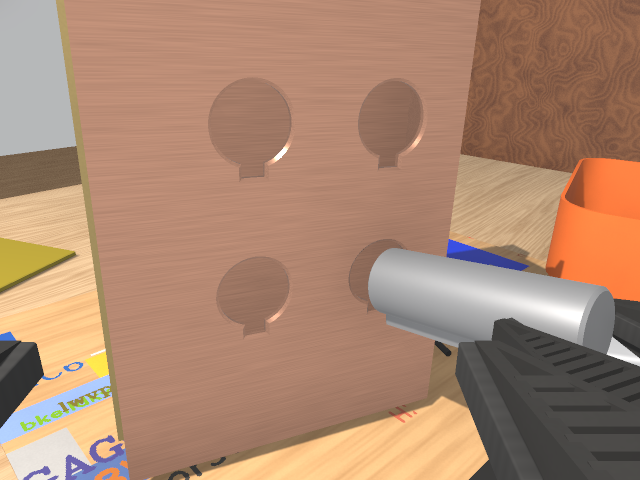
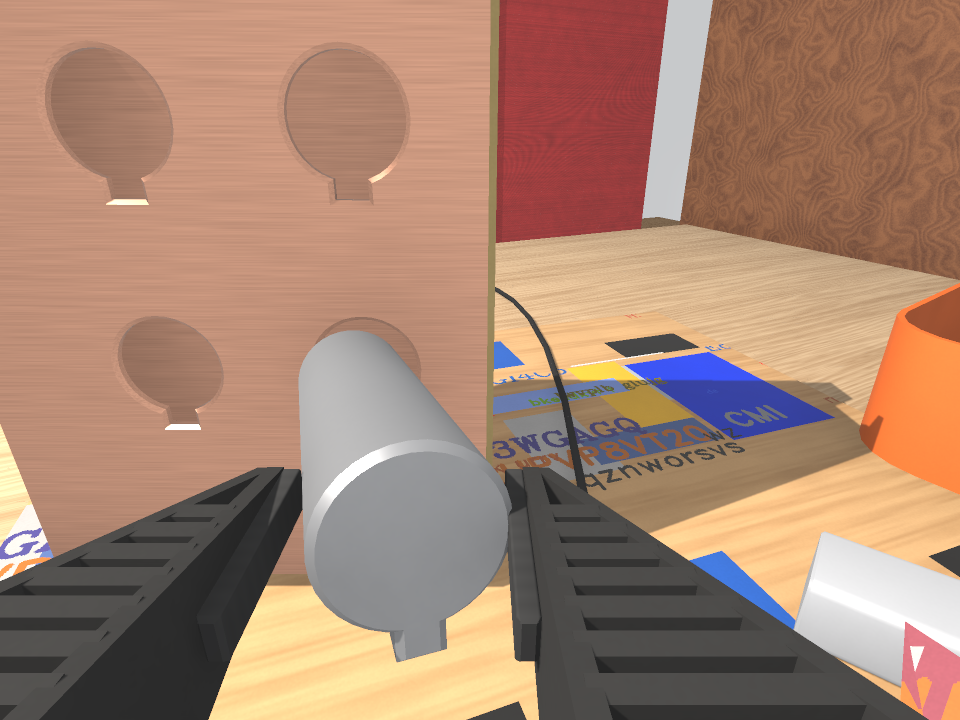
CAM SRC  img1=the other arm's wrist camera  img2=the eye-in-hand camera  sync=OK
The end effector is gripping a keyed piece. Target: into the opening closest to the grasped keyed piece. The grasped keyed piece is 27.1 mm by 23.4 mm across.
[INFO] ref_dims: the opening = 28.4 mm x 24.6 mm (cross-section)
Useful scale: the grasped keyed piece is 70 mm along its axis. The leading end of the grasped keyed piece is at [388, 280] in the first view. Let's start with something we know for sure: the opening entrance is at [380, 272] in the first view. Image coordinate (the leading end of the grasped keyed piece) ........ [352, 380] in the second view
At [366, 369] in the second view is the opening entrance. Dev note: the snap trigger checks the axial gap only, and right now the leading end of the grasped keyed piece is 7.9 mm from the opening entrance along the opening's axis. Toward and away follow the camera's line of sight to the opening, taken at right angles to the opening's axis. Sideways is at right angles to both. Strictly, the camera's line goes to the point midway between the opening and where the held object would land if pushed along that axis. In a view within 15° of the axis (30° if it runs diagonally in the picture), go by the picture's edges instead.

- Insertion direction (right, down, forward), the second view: [0.00, -0.40, 0.92]
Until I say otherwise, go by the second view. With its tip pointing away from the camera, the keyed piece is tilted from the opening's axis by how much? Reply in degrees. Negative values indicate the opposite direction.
17
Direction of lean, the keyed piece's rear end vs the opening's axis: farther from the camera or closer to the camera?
Closer
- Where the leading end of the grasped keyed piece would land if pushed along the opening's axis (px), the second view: [359, 366]
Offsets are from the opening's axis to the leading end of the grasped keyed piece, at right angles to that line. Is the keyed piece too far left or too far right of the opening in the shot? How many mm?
Left, 1.7 mm
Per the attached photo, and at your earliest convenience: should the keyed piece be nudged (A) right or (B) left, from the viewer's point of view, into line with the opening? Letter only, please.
A
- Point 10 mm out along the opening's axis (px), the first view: [395, 284]
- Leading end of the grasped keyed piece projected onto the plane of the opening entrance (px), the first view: [377, 271]
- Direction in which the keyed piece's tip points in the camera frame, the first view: [-0.67, -0.13, 0.73]
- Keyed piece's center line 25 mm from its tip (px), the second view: [366, 414]
